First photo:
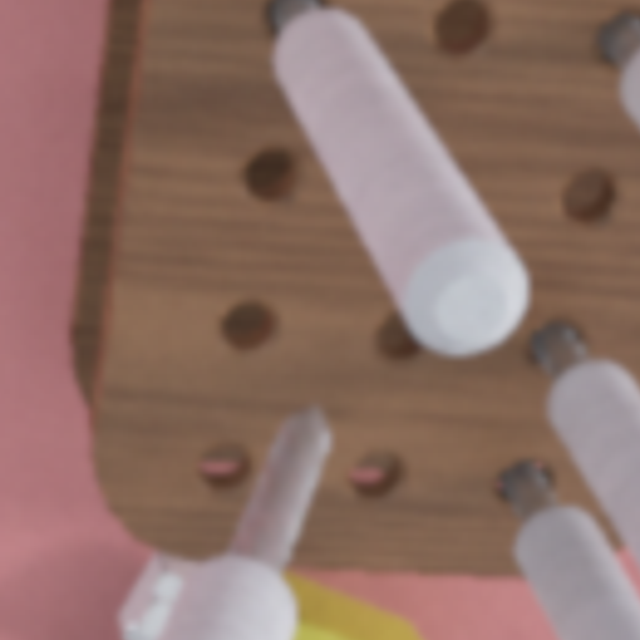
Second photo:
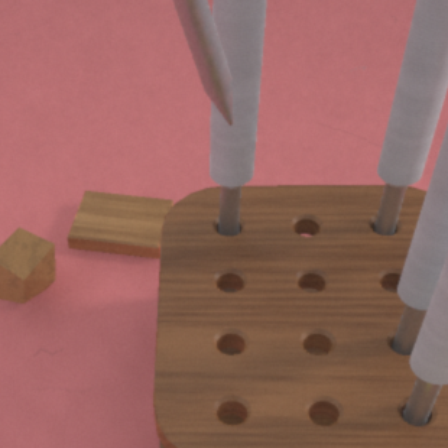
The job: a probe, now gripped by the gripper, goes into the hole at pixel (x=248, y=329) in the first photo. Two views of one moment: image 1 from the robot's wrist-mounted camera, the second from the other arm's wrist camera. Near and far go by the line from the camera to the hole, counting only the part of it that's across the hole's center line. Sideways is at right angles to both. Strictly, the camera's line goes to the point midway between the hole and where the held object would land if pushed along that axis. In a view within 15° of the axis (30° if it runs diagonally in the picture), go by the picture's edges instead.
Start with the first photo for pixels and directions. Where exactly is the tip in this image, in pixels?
(316, 407)

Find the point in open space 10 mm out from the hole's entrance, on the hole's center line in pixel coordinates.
(262, 367)

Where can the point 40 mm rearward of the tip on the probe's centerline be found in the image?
(237, 606)

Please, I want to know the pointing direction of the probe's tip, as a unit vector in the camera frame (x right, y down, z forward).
[0.25, -0.44, 0.86]

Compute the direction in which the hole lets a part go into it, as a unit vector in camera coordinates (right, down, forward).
[-0.09, -0.49, 0.87]

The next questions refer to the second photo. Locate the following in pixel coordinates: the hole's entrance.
(231, 341)

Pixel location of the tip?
(231, 124)

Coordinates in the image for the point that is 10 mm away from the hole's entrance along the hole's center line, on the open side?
(233, 306)

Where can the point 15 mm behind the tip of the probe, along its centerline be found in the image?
(201, 35)

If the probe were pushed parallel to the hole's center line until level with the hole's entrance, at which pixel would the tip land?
(223, 305)

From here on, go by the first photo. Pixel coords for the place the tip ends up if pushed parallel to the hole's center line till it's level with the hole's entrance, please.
(247, 241)

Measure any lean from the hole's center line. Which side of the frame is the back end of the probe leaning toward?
Left

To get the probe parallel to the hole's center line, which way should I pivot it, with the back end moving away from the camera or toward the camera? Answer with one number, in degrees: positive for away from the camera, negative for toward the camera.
10

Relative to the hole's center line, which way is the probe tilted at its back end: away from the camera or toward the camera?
toward

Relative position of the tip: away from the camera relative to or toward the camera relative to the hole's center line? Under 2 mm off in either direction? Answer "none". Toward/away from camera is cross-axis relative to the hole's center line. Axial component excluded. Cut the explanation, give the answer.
toward

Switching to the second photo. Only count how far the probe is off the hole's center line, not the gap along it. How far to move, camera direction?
10.4 mm toward the camera.

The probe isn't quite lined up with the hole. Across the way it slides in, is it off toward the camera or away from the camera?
away

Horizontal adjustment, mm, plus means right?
2.1 mm

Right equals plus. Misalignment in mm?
-2.1 mm
